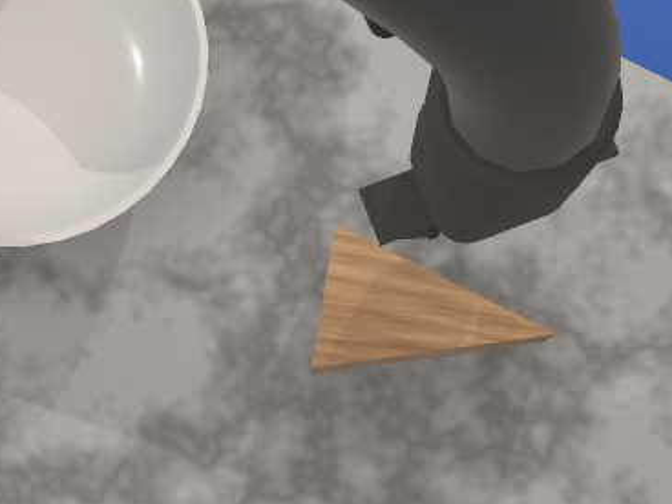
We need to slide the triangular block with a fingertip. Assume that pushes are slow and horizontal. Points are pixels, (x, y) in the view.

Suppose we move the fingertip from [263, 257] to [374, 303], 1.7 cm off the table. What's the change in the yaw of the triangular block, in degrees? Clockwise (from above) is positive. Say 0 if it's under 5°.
0
